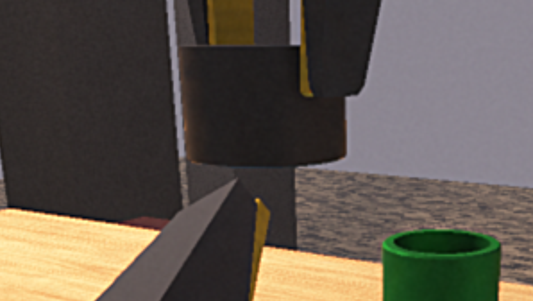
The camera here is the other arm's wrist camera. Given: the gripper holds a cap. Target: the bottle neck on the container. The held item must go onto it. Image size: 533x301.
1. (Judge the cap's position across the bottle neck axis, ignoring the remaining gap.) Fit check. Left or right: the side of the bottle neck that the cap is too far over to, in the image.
Left

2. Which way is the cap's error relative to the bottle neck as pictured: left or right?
Left

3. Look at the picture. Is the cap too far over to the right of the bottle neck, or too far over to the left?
left
